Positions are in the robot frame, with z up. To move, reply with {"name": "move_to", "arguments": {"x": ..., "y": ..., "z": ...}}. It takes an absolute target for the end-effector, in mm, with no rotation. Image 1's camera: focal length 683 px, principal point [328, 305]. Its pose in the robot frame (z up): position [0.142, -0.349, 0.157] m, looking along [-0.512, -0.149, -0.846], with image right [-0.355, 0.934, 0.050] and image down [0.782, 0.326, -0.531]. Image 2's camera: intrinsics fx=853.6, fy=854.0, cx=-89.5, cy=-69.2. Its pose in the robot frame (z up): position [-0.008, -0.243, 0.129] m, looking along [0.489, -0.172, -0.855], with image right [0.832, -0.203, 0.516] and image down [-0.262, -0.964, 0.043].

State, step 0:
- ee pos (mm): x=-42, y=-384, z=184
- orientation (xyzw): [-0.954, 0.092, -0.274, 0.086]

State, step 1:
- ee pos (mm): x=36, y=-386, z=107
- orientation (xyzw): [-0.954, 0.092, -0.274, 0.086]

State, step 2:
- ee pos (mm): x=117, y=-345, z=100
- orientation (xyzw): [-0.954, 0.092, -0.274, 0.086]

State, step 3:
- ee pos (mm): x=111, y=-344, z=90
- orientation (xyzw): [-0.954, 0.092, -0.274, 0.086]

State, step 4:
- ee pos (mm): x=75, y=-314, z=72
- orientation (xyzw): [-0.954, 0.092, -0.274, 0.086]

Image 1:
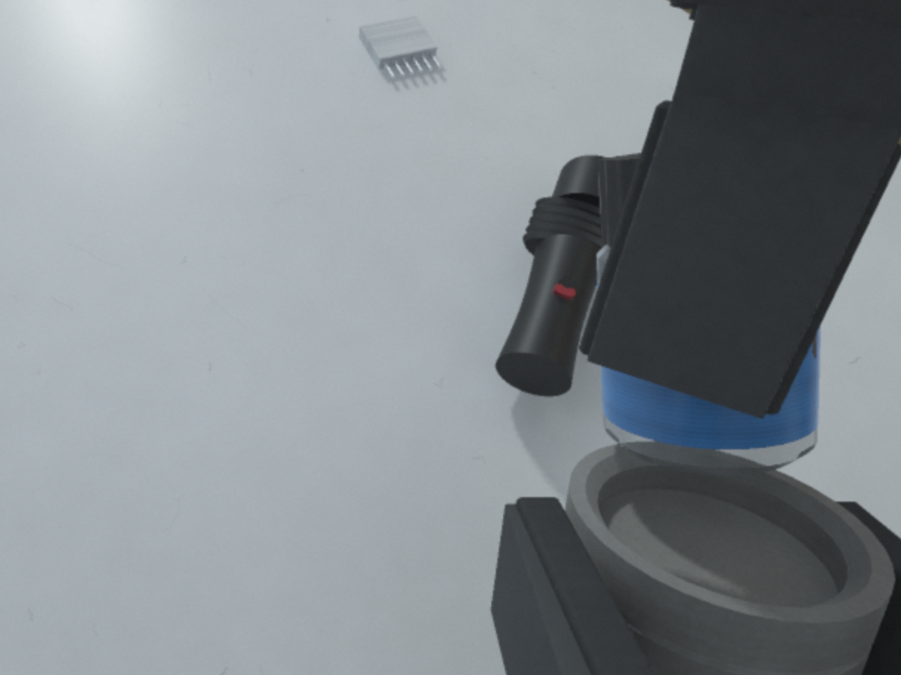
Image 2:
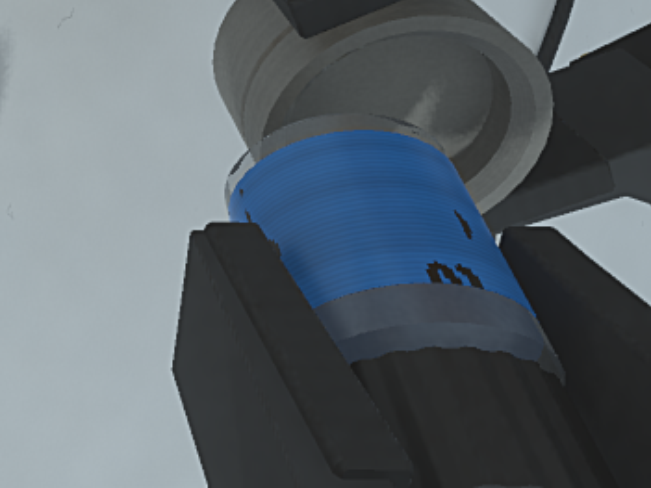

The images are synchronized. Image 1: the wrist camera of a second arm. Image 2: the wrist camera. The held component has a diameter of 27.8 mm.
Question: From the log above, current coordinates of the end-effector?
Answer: x=75, y=-314, z=72
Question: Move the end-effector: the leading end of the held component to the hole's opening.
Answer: {"name": "move_to", "arguments": {"x": 88, "y": -313, "z": 75}}
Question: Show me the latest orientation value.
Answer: [-0.954, 0.092, -0.274, 0.086]
